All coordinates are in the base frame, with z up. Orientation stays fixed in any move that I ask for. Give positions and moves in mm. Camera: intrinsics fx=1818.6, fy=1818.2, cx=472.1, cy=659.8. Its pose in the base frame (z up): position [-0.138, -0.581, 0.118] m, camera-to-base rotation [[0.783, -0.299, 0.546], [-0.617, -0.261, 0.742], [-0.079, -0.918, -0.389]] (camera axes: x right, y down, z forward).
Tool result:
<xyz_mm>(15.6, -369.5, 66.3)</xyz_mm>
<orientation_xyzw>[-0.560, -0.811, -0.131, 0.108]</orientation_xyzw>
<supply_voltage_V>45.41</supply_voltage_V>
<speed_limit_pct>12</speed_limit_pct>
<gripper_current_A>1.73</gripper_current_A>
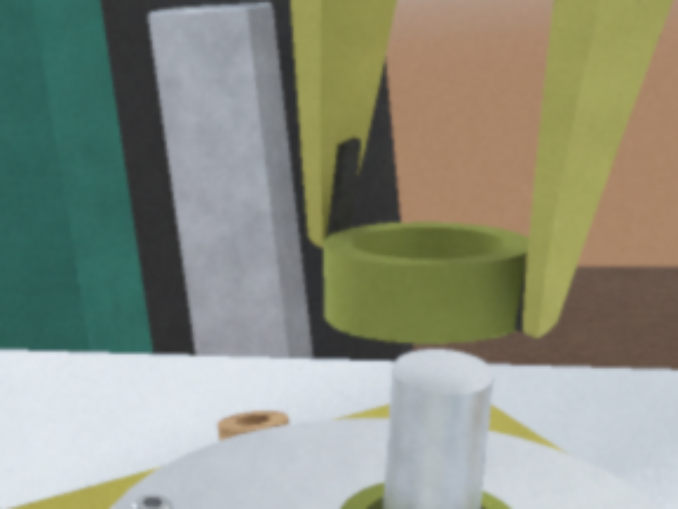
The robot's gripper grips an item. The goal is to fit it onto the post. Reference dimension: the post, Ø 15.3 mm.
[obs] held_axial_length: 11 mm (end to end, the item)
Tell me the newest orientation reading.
[-0.560, -0.811, -0.131, 0.108]
